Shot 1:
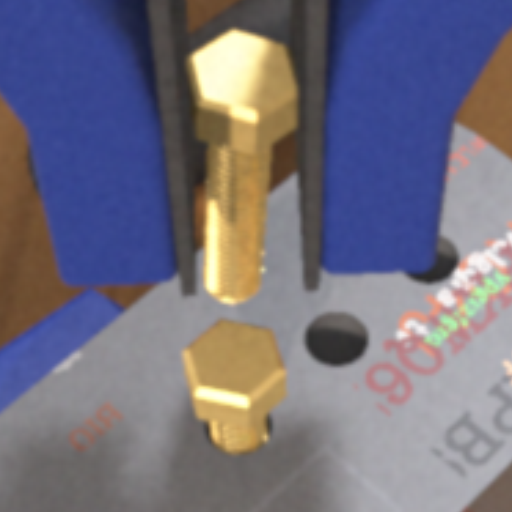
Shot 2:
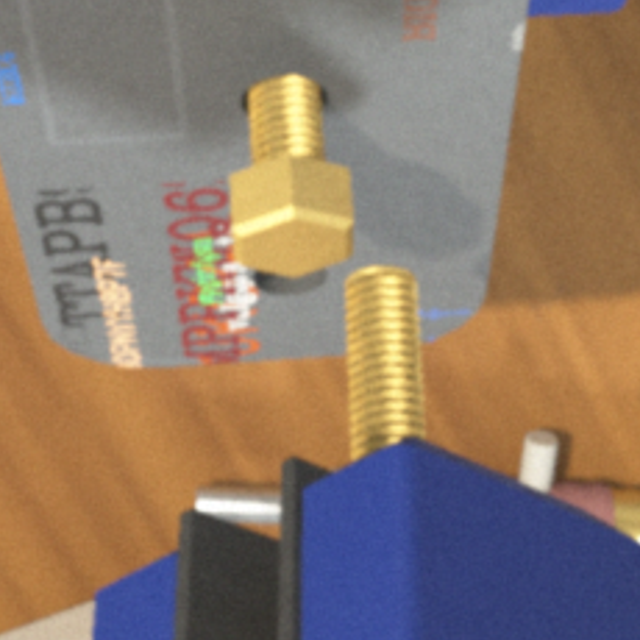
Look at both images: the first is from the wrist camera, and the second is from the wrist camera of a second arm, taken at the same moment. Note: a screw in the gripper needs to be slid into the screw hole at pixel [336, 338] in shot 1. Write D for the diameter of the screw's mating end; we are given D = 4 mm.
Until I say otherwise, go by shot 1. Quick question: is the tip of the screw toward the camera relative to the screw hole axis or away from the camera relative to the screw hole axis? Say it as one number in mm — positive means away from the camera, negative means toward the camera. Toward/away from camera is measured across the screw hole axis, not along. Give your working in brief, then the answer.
Shot 1: tip at (232, 280), screw hole at (336, 338)
Shot 2: tip at (380, 280), screw hole at (287, 195)
Let g be the gap along the axis, d the offset away from shot 1's camera, and s the offset to the right in shot 1
s ≈ -7.3 mm
In shot 1 it looks 3.9 mm out along the axis: 0.52 g + 0.85 d + 0.04 s = 3.9
In shot 2 it looks 4.9 mm out along the axis: 0.86 g + 0.37 d + 0.36 s = 4.9
Solving: g = 9.0 mm, d = -0.6 mm
=> -0.6
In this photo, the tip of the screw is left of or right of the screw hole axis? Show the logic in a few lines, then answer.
Tip at (232, 280), screw hole at (336, 338)
Gap along the axis ≈ 9.0 mm
Pushed straight in, it lands at (237, 348)
Its miss has a component of 99.6 px left
Scale that way ≈ 13.73 px/mm
Offset = 99.6 / 13.73 = 7.3 mm
=> left
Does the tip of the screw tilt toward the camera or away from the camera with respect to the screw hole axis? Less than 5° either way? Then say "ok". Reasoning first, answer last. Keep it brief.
If it were straight, the screw would be seen about 33° from end-on
It's seen about 34° from end-on
Its rear end leans 34 - 33 = 1° away from the camera, so its tip points toward the camera
=> ok
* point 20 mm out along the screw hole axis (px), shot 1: (340, 177)
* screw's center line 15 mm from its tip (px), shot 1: (240, 147)
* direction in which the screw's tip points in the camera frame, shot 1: [-0.12, 0.56, 0.82]
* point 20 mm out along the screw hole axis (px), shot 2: (307, 520)
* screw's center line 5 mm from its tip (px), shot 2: (384, 366)
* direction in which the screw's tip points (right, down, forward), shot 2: [-0.05, -0.84, 0.55]
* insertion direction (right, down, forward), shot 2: [-0.09, -0.81, 0.59]
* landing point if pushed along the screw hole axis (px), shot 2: (367, 139)
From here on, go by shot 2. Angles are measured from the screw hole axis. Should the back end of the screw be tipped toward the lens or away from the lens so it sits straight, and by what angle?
Toward the lens, 3°
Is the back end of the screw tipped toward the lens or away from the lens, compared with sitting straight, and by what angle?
Away from the lens, 3°
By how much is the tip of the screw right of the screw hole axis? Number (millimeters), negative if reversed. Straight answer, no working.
4.9
